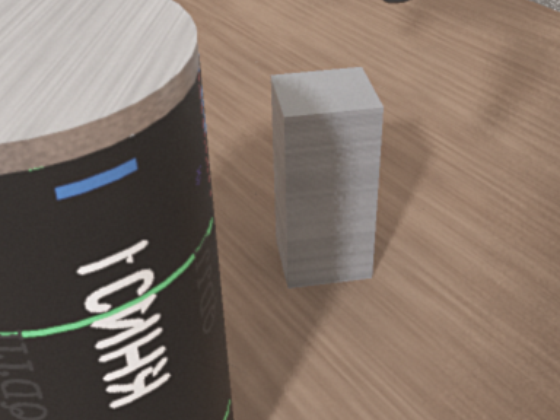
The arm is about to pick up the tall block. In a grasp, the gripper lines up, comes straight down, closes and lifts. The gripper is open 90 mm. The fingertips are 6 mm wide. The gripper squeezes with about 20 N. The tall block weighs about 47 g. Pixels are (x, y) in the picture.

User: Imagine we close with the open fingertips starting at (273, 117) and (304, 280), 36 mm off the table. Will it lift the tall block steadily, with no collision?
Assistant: Yes
